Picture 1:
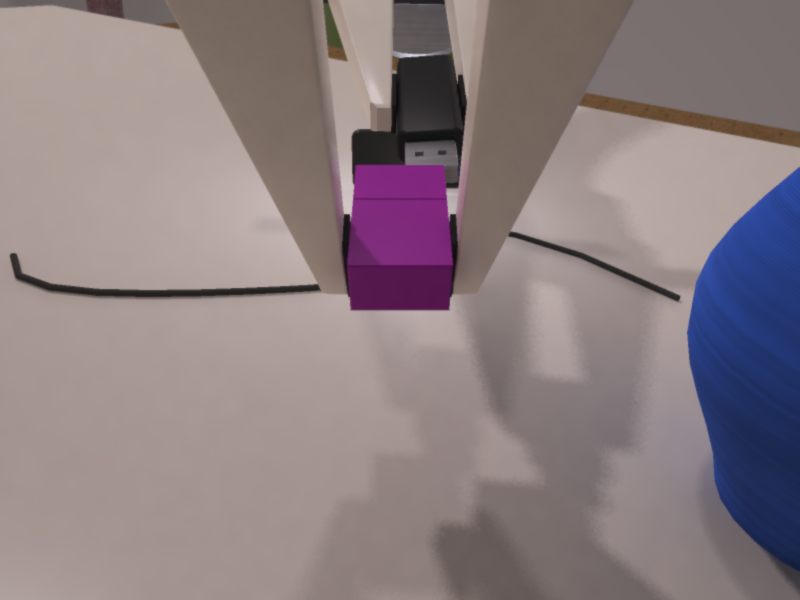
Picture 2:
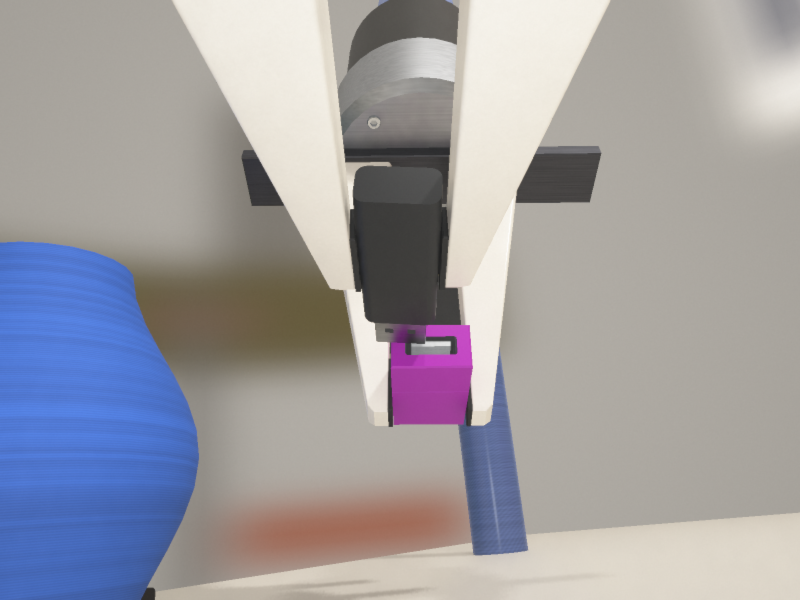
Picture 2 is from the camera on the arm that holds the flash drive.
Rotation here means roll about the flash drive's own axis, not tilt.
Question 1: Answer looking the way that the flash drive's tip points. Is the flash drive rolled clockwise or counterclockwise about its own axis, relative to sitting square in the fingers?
Clockwise

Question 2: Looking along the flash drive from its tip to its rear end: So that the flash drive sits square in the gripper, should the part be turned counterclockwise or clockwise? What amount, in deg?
4.8° clockwise

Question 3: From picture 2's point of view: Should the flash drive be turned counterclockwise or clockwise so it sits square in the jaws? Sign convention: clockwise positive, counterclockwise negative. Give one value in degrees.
-4.8

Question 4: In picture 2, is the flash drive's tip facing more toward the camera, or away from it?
Away
